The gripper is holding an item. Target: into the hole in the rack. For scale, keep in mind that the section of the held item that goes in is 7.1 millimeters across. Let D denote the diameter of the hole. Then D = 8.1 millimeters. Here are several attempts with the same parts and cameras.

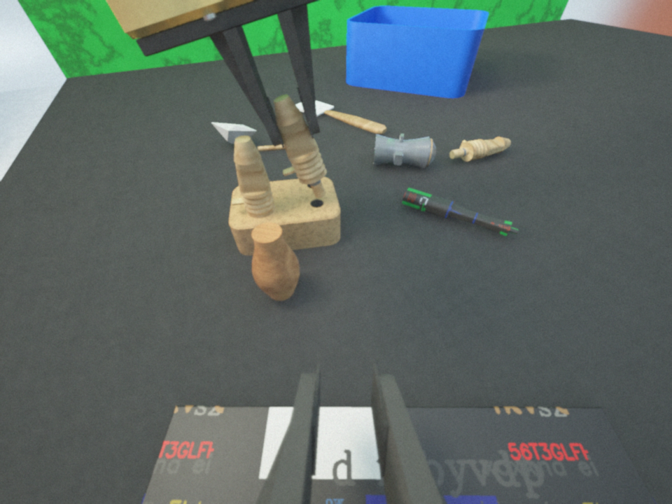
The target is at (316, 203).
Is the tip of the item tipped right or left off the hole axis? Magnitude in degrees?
16° right

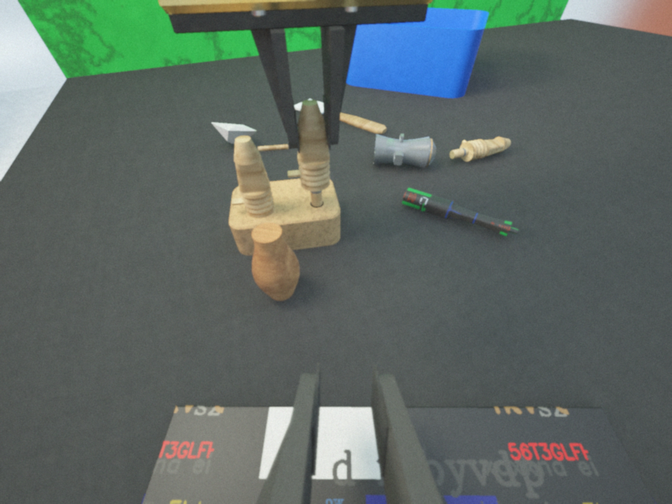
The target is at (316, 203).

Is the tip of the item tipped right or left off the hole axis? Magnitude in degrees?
0°

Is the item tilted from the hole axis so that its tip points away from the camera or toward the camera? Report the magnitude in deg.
0°

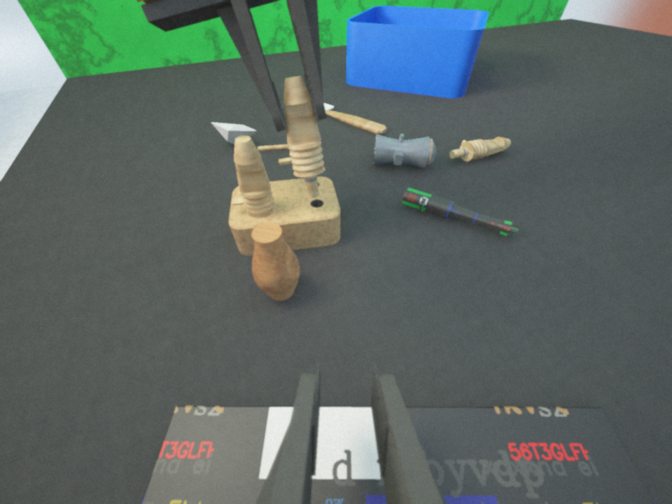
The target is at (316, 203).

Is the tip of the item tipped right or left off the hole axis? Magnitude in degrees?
5° right

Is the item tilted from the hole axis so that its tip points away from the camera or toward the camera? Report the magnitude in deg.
12° toward

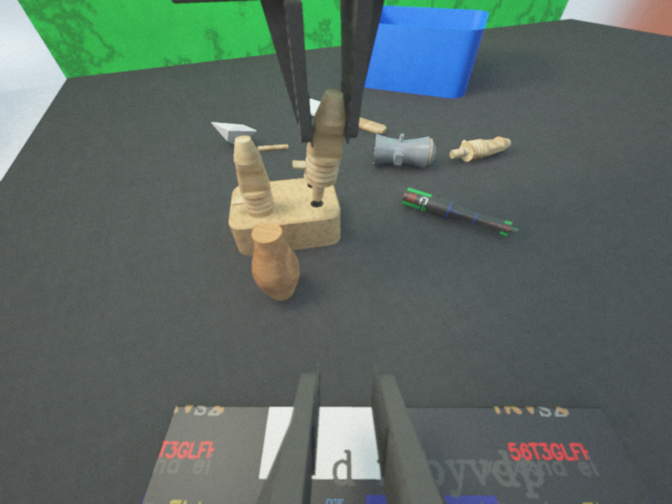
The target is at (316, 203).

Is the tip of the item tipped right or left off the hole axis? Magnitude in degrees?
10° left

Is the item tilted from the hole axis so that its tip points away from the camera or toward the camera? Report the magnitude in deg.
9° away

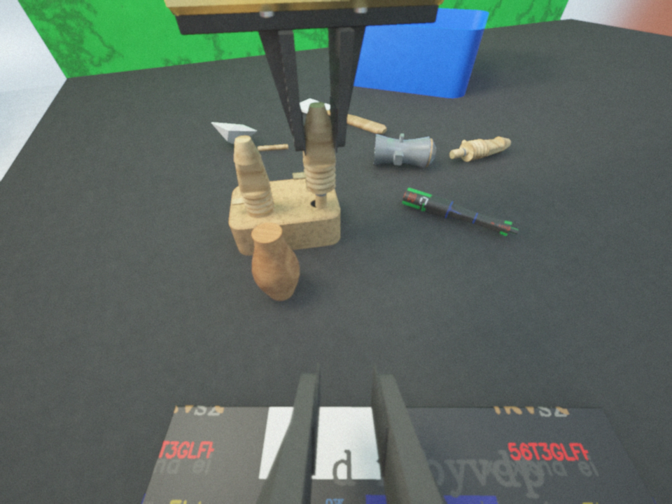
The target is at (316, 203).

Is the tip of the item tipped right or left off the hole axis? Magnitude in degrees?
1° left

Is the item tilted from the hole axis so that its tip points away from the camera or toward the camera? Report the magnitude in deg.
0°

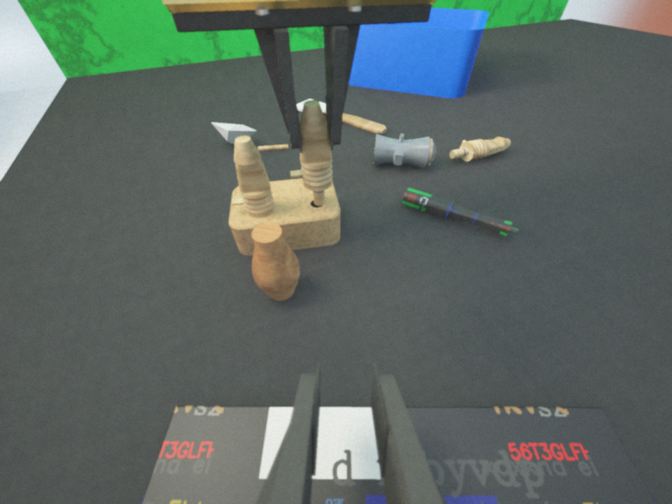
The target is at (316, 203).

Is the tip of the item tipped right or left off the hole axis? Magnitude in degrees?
1° right

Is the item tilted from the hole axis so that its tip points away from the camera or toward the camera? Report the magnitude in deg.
2° away

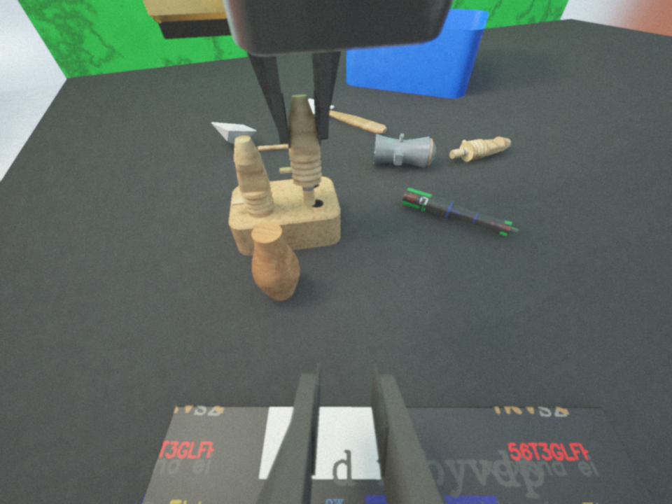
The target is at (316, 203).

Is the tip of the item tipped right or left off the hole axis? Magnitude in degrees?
0°

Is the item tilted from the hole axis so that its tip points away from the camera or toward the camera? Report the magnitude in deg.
11° toward

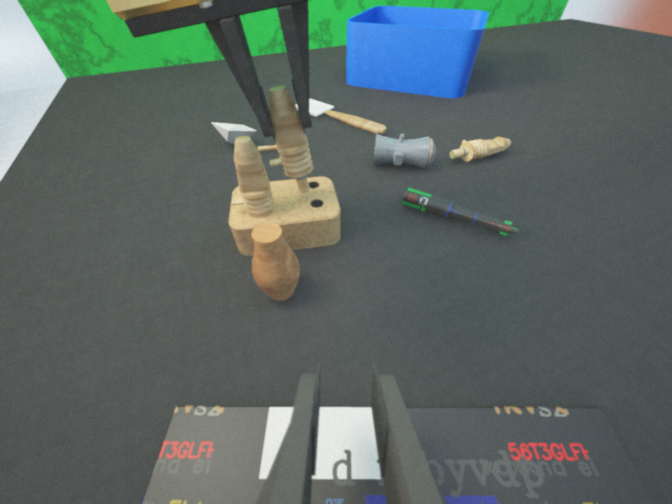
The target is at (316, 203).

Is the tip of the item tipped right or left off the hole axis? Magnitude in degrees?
7° right

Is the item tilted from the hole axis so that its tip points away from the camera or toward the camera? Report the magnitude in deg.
0°
